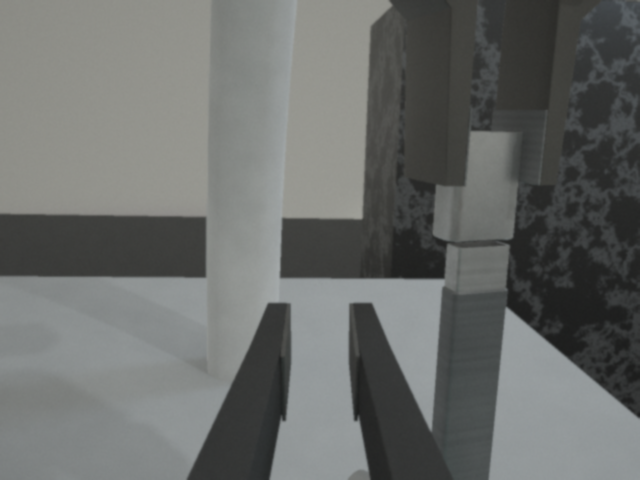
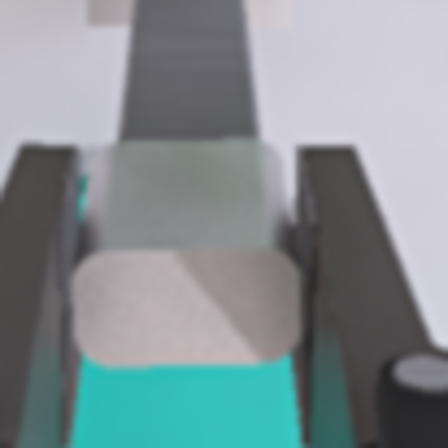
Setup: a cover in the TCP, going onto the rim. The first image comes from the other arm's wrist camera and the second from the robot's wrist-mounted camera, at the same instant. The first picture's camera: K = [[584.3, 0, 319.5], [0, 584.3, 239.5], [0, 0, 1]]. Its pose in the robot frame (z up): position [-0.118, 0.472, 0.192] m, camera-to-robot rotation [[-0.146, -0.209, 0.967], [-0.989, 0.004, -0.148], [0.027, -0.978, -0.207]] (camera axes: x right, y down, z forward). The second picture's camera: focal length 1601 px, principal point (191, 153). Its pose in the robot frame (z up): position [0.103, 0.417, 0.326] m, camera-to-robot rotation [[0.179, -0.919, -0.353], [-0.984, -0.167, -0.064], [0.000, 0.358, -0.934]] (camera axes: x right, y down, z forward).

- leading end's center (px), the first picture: (472, 236)
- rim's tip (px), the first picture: (478, 244)
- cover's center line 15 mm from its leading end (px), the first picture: (477, 183)
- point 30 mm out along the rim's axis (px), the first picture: (487, 135)
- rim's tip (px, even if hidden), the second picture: (189, 208)
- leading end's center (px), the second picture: (187, 190)
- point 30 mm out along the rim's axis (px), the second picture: (188, 331)
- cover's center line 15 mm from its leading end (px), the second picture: (187, 246)
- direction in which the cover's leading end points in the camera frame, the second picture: [0.00, -0.36, 0.93]
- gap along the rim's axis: 0.0017 m
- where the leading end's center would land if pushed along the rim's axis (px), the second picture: (187, 184)
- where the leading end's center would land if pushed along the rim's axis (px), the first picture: (472, 242)

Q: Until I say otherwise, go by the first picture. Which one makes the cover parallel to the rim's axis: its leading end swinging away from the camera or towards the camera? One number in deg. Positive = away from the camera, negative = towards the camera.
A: 0

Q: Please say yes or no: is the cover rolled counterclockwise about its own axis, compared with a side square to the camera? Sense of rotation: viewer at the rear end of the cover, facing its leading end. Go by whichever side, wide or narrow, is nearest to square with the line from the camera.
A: yes

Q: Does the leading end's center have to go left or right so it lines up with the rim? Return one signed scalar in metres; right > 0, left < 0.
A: 0.0018

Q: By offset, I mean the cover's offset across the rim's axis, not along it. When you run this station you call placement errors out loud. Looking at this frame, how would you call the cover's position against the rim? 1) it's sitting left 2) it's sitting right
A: 1

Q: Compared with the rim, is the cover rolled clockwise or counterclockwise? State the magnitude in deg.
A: 2° counterclockwise

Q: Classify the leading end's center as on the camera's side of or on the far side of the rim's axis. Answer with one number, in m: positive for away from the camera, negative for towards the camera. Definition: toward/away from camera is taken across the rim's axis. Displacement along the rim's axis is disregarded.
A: 0.0023

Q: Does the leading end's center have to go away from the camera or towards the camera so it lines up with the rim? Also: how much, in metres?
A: 0.0023 m towards

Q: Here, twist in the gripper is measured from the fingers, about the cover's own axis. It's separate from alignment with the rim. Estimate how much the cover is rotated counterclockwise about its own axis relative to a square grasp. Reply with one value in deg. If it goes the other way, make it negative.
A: 2
